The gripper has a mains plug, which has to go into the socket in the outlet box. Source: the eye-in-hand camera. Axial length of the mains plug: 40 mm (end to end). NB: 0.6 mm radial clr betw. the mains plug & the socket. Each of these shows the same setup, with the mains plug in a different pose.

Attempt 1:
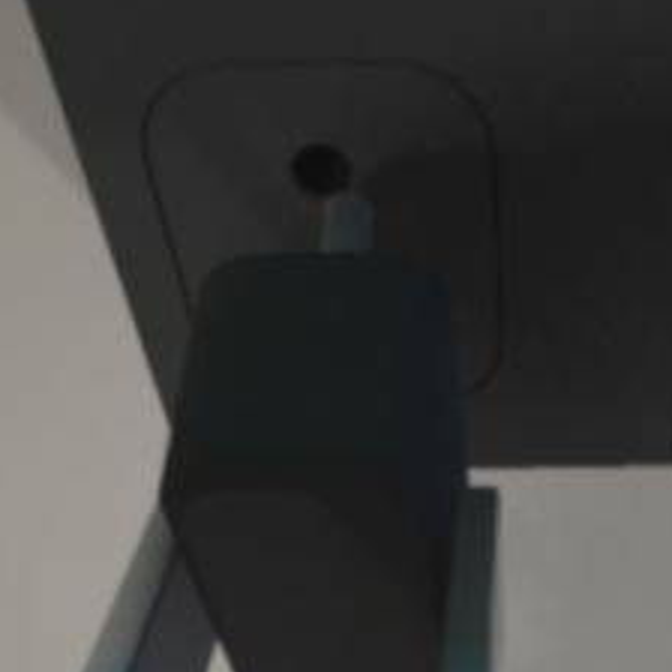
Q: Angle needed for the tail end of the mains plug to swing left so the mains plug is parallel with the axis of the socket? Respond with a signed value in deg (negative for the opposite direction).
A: 1

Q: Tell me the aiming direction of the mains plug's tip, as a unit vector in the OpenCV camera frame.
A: [0.01, -0.83, 0.55]

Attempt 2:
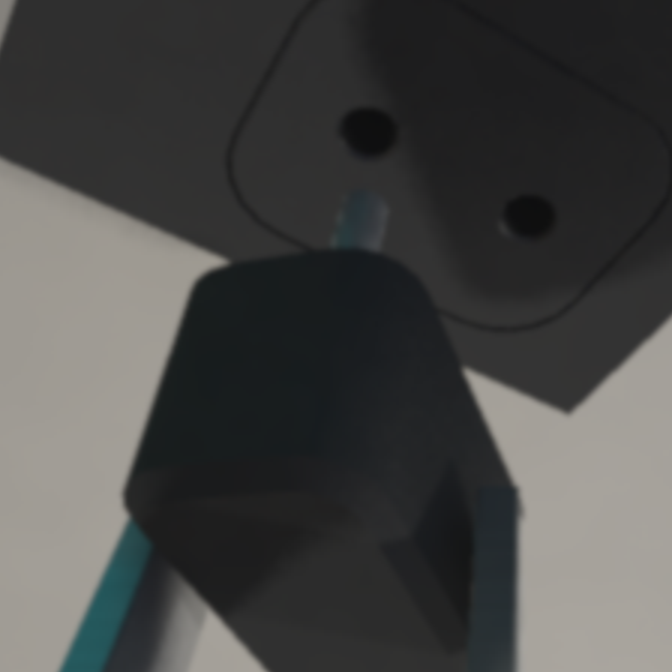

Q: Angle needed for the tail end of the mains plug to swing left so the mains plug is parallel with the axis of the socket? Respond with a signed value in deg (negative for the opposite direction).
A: -6

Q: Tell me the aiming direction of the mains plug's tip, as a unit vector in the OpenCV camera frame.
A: [0.11, -0.84, 0.53]

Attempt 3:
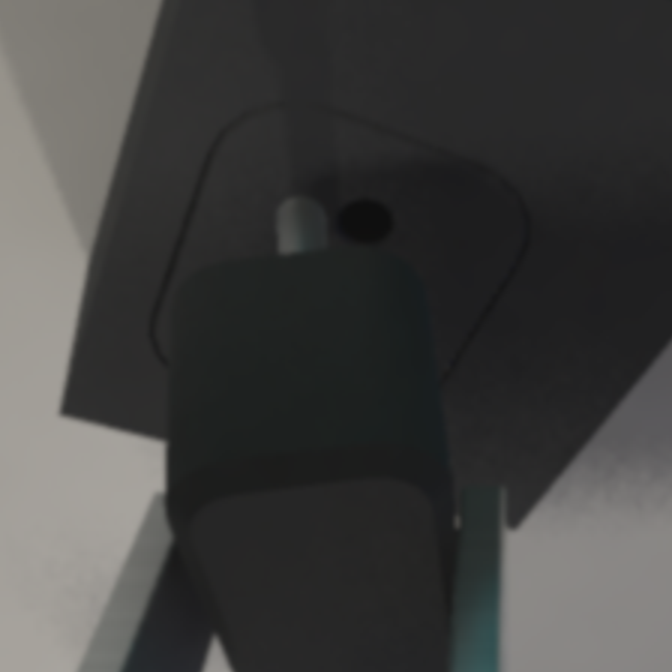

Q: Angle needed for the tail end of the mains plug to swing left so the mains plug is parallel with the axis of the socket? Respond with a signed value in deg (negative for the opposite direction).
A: 4

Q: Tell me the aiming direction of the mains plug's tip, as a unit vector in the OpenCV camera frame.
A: [-0.13, -0.82, 0.56]
